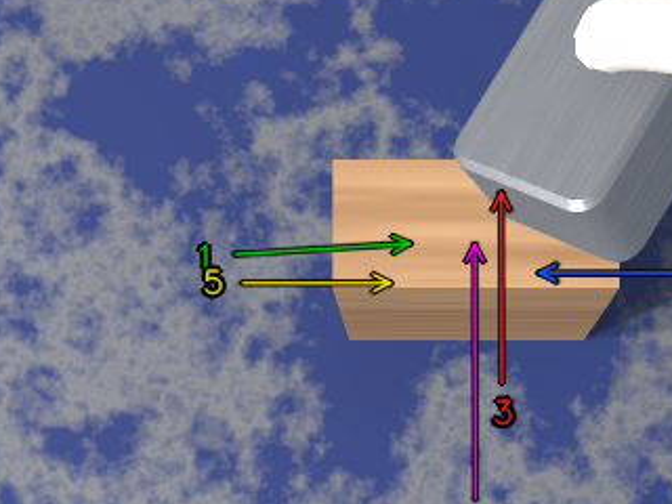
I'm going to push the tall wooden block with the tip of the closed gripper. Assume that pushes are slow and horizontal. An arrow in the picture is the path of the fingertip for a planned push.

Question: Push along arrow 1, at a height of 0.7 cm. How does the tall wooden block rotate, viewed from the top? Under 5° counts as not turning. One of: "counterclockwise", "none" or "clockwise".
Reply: clockwise

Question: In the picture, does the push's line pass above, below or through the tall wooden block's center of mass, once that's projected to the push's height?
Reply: Above it

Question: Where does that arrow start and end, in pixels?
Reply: From (234, 254) to (409, 243)
